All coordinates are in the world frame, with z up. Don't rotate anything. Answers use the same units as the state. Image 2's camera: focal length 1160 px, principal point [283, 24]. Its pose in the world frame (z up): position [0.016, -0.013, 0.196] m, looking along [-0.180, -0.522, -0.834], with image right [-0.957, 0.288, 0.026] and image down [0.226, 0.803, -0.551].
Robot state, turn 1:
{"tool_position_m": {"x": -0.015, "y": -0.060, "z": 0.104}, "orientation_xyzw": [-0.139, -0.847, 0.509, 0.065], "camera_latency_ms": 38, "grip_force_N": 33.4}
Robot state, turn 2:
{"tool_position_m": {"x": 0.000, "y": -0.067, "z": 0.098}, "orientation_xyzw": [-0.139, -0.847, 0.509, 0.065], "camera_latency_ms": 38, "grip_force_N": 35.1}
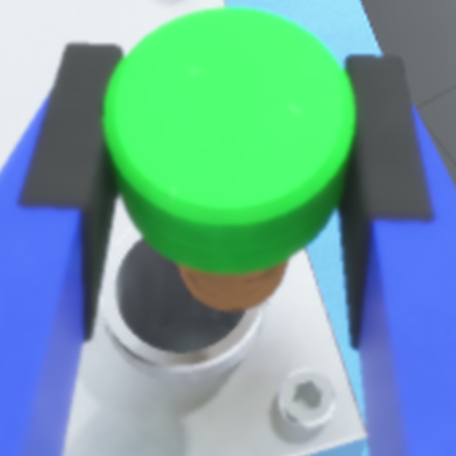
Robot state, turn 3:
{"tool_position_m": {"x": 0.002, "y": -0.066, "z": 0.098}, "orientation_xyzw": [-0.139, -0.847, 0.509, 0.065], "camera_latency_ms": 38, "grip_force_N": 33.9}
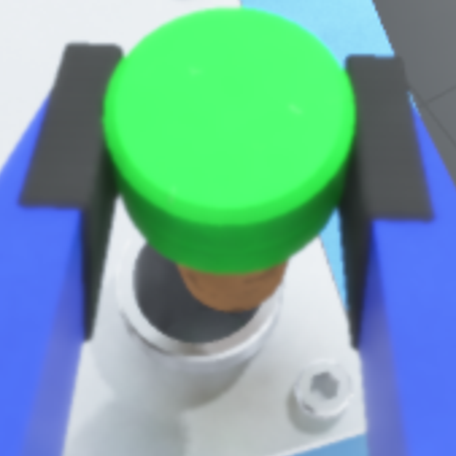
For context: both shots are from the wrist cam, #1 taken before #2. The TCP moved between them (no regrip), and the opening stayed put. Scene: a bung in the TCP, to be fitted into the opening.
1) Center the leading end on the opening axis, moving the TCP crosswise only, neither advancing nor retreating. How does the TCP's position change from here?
{"x": 0.003, "y": -0.003, "z": 0.000}
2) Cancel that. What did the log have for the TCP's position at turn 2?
{"x": 0.000, "y": -0.067, "z": 0.098}
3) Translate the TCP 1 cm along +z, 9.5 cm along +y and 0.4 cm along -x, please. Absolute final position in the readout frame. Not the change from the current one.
{"x": -0.002, "y": 0.029, "z": 0.108}
